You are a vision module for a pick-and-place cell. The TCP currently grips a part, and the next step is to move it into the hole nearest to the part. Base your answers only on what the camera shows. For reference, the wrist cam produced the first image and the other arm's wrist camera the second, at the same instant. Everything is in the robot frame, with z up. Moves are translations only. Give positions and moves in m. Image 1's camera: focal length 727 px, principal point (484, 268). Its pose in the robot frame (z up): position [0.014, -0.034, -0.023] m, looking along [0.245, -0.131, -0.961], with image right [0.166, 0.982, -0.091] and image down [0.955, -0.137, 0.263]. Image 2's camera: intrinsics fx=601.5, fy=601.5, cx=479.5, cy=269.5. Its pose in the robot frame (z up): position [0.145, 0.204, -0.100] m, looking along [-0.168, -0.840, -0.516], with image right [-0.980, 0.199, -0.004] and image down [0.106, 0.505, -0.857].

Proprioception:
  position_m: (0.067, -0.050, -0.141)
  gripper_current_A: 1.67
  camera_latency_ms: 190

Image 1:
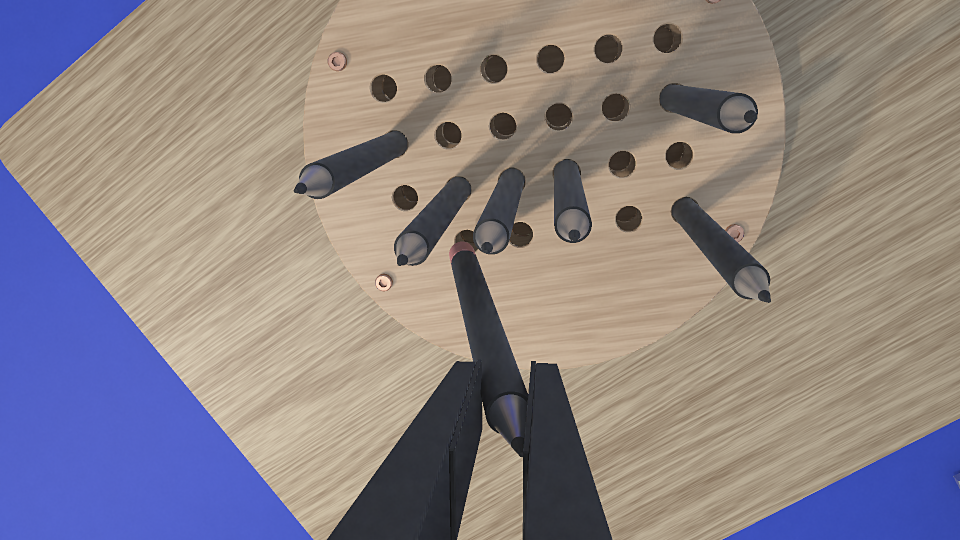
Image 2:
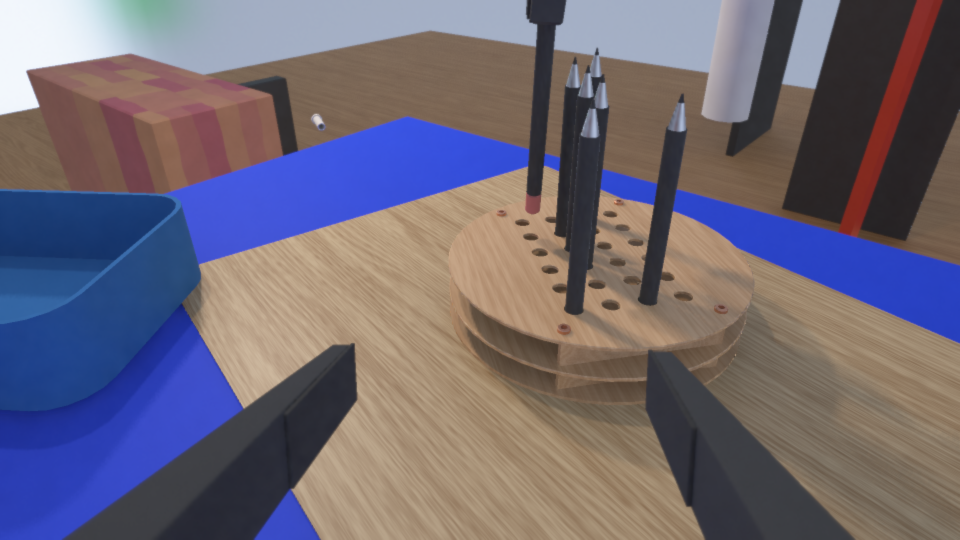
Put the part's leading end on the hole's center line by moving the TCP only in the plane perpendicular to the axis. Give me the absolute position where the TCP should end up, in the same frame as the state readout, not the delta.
(0.067, -0.050, -0.141)
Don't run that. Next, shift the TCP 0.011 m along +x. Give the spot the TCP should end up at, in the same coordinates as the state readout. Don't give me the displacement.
(0.078, -0.050, -0.141)
